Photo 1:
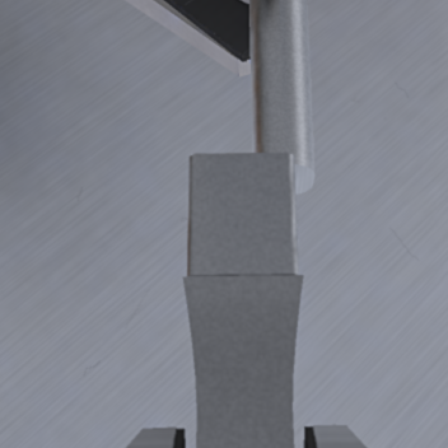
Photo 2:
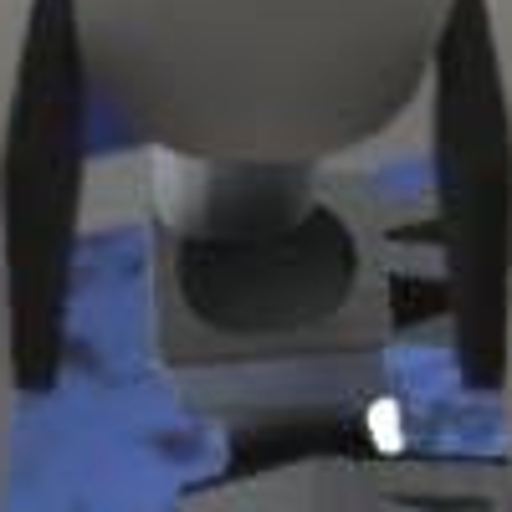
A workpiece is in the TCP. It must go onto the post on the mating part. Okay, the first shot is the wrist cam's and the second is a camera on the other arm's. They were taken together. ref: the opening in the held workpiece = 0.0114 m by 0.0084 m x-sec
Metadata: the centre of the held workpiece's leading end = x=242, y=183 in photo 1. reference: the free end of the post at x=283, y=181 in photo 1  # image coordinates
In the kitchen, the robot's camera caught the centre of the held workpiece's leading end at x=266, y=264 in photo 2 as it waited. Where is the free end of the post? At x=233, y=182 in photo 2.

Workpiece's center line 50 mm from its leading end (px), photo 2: x=307, y=412
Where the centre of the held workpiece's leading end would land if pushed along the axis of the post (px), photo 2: x=267, y=260
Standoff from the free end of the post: 0.10 cm
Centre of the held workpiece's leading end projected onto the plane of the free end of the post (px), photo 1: x=241, y=176
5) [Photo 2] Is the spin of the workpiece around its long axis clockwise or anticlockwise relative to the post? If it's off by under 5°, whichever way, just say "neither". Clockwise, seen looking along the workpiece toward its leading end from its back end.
neither
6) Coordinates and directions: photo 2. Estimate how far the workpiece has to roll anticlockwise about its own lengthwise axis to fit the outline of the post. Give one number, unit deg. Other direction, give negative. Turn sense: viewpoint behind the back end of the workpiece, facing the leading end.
1
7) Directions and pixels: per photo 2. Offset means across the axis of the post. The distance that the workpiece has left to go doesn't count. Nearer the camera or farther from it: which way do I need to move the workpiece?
Farther from it.
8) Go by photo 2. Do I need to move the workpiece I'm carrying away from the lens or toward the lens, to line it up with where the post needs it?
I need to move it away from the lens.
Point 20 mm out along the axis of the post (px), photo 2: x=221, y=260
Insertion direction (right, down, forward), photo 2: [0.05, -0.34, -0.94]
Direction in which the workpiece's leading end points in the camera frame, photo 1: [-0.01, -0.94, 0.34]
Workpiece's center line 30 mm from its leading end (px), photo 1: x=245, y=434
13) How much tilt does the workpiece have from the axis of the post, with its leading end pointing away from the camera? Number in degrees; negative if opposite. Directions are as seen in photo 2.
-1
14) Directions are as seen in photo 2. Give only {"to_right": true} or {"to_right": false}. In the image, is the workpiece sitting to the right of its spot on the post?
{"to_right": true}
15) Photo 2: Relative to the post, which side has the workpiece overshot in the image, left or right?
Right
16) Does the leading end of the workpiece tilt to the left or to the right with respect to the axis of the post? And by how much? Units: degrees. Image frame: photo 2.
Left, 7°
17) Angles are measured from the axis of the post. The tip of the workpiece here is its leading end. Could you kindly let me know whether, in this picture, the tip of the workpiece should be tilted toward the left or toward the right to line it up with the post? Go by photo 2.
The tip should be tilted toward the right.
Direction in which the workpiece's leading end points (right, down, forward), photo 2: [-0.07, -0.34, -0.94]
